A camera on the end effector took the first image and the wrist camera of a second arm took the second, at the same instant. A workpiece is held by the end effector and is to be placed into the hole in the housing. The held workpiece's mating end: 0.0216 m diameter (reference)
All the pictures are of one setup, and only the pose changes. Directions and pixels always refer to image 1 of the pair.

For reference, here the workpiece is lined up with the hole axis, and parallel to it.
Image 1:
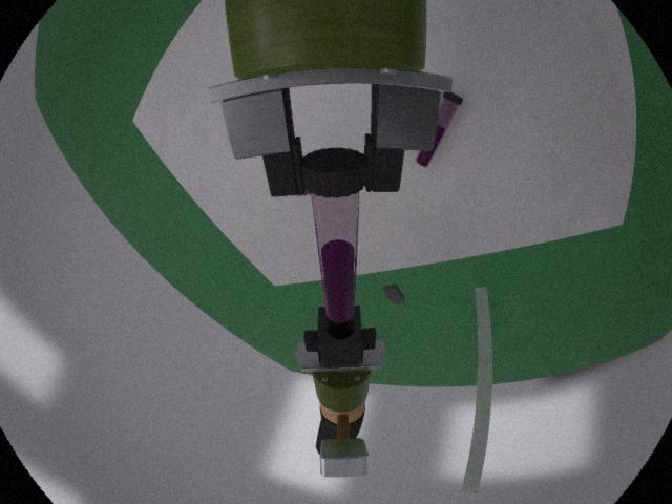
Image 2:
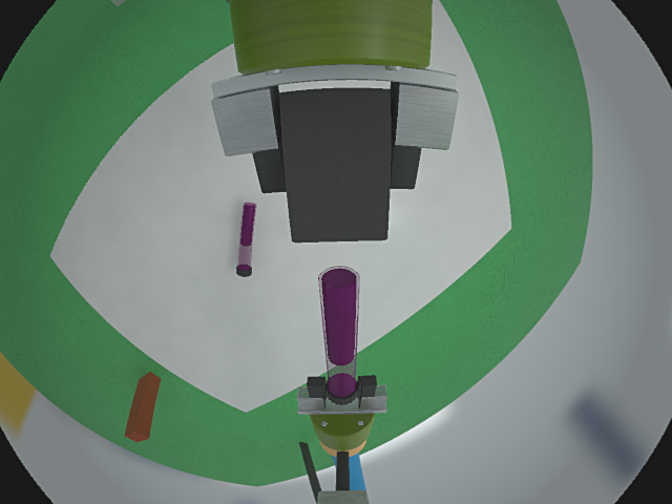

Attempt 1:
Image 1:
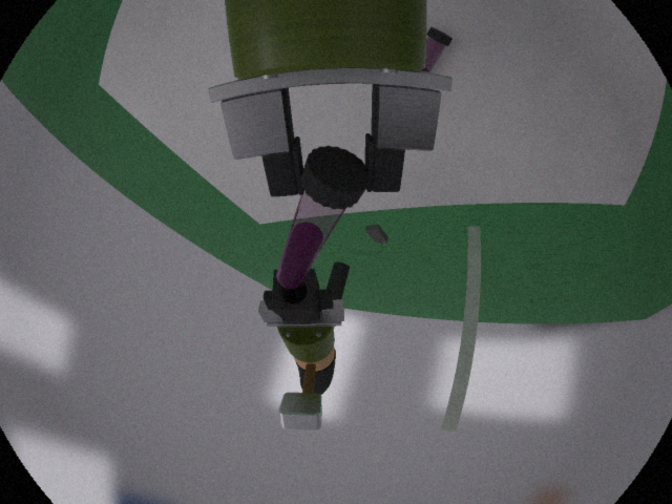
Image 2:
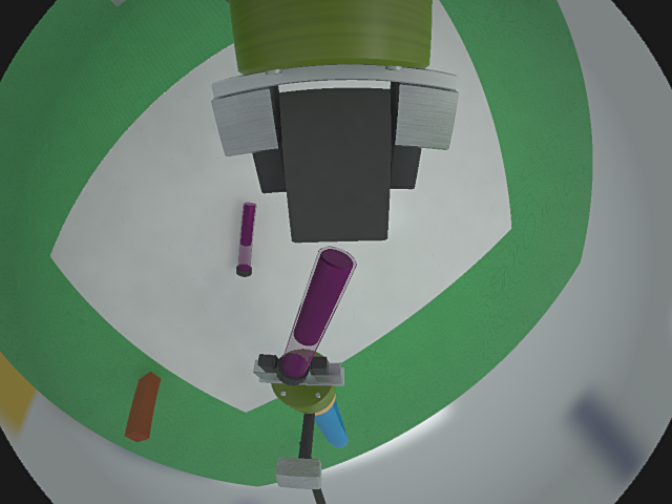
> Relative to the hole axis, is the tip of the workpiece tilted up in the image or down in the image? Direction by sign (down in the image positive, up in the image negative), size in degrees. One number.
2

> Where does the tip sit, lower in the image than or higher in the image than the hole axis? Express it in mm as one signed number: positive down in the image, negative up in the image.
-6.0

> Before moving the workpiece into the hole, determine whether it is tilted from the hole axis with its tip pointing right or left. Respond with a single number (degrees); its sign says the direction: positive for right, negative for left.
-21
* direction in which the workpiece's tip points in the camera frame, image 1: [-0.32, 0.44, 0.84]
